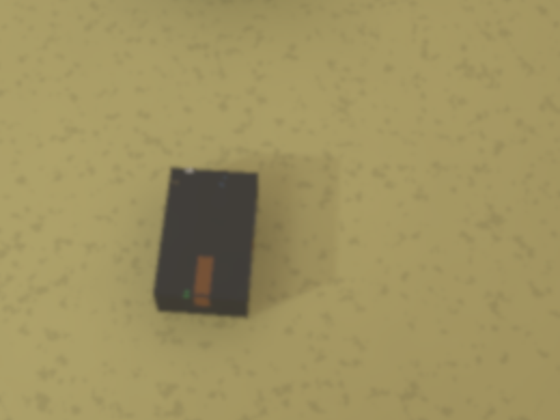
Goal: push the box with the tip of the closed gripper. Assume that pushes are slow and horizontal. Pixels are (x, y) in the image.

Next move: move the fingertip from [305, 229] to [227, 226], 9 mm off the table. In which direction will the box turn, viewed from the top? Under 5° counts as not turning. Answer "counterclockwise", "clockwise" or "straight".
counterclockwise
